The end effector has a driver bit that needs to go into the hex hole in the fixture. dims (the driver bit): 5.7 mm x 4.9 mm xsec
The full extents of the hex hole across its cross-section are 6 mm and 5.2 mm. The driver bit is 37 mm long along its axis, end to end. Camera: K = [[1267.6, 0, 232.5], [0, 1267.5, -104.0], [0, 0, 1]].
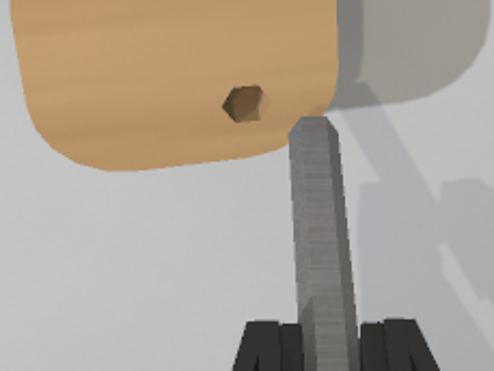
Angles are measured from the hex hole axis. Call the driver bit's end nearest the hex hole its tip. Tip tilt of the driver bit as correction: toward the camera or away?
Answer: As correction, the tip should be tilted 4.0° away from the camera.

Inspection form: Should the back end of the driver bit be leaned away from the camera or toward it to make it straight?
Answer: The back end should be leaned 4.0° toward the camera.

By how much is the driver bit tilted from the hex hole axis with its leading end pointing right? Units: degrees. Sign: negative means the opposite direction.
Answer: 6.8

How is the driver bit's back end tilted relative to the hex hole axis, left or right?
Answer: Left
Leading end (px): (313, 130)
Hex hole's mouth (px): (246, 104)
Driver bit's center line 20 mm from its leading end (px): (323, 269)
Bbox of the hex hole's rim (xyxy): [222, 85, 270, 122]
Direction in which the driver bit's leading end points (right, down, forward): [0.00, -0.55, 0.84]
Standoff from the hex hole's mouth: 6.7 mm
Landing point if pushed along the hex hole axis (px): (304, 95)
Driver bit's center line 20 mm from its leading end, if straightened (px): (345, 256)
